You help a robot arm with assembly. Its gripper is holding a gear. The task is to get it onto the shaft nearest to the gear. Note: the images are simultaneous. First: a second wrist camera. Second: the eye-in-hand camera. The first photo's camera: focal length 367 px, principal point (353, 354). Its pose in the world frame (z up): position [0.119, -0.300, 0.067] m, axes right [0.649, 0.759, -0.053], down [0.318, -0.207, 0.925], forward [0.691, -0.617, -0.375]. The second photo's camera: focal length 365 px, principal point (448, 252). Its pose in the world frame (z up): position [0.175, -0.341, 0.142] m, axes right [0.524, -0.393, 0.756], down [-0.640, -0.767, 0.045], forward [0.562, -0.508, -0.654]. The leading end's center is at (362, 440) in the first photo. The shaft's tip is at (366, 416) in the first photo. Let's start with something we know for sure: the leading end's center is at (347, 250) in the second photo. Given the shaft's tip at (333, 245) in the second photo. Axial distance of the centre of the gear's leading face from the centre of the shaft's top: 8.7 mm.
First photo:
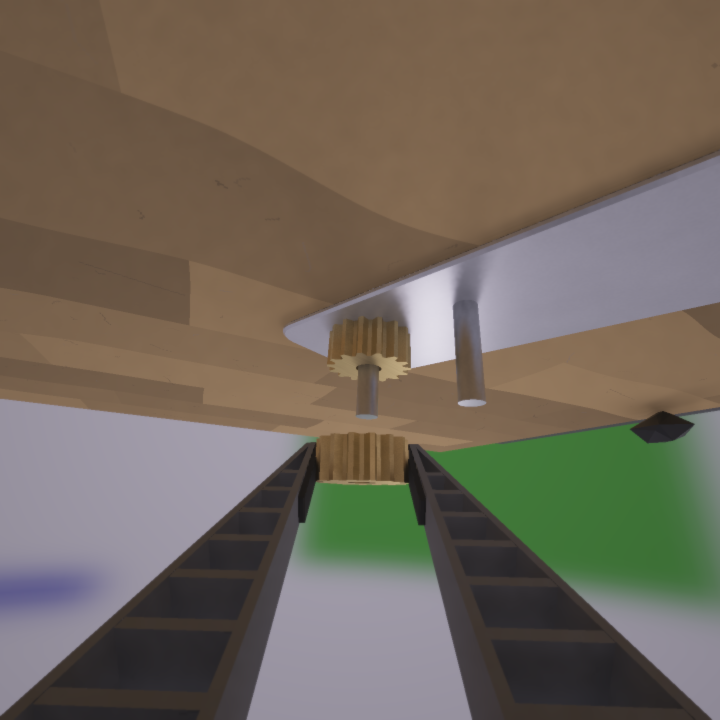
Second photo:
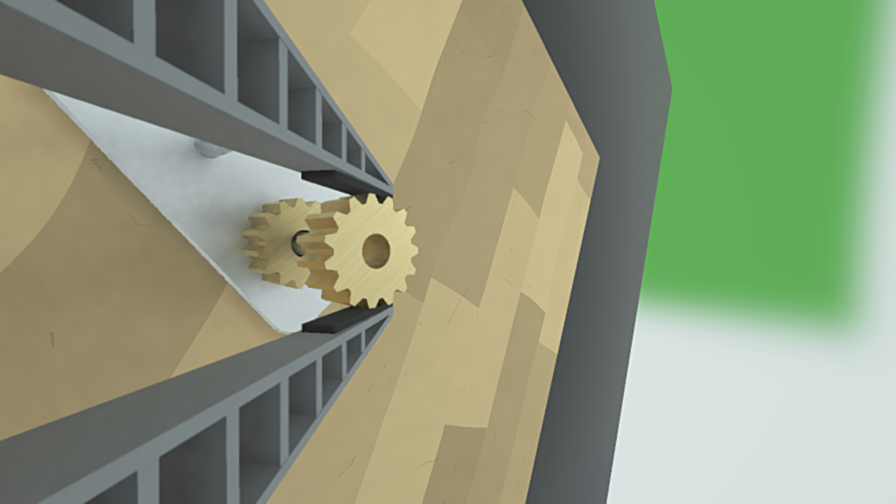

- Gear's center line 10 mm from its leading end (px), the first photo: (361, 469)
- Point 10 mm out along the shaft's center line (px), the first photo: (365, 444)
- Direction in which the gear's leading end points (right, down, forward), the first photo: [0.02, -0.93, 0.38]
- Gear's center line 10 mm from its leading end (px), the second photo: (366, 251)
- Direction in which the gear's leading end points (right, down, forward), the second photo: [-0.76, -0.01, 0.65]
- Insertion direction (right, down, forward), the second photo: [-0.76, -0.05, 0.65]
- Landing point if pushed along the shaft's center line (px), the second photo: (331, 249)
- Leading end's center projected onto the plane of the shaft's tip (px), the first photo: (363, 416)
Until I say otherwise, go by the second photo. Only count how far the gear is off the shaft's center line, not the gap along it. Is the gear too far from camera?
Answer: No
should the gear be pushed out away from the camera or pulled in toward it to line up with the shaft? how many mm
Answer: pushed out away from the camera, 0.8 mm
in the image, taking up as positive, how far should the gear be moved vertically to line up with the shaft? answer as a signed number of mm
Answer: +1.3 mm
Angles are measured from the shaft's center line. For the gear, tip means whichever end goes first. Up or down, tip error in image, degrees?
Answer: Down 2°
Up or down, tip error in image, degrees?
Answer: Down 2°
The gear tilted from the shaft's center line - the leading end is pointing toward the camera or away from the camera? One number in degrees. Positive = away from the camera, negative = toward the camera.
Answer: 0
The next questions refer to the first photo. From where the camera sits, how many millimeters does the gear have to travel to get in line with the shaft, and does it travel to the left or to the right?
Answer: 1.3 mm, to the right
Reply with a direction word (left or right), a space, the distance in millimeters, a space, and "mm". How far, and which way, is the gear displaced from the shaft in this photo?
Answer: left 1.3 mm
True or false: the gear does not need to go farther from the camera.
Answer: False
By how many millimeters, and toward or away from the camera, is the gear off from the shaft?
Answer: 0.8 mm toward the camera.
